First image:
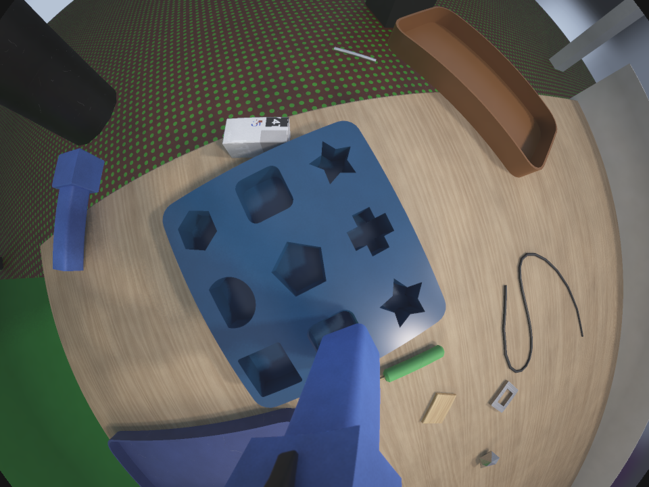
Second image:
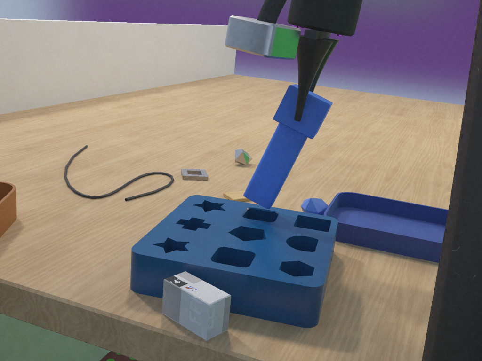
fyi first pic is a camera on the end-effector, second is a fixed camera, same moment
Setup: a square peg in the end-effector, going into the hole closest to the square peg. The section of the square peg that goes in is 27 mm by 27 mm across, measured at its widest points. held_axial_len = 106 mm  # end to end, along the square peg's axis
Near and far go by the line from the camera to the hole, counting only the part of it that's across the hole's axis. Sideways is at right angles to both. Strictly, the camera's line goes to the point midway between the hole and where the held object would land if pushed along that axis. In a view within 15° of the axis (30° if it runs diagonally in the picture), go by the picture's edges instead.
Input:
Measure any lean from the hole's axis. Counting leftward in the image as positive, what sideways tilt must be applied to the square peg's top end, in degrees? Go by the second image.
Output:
20°
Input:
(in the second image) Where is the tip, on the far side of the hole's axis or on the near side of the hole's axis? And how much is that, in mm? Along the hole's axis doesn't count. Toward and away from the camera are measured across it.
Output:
4.4 mm to the far side
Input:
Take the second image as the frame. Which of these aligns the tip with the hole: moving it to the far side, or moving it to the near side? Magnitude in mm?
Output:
4.4 mm to the near side
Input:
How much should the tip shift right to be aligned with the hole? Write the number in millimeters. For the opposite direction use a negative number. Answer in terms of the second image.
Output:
+3.5
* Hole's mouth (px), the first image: x=338, y=339
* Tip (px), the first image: x=350, y=348
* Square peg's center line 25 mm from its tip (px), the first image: x=346, y=376
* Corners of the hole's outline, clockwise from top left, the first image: x=305, y=330, x=348, y=308, x=368, y=346, x=327, y=368
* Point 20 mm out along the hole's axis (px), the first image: x=343, y=351
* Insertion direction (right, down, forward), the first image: [-0.08, 0.05, 1.00]
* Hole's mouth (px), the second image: x=260, y=214
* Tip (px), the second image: x=258, y=199
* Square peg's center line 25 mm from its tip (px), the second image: x=270, y=175
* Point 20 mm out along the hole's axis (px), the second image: x=262, y=193
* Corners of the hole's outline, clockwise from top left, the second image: x=248, y=207, x=279, y=212, x=273, y=222, x=241, y=217
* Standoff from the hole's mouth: 12.5 mm
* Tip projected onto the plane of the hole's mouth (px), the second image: x=257, y=212
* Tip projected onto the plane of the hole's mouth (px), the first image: x=346, y=341
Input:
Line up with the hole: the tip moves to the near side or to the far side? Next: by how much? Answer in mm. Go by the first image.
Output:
3.6 mm to the near side
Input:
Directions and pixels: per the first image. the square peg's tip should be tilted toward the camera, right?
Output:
no
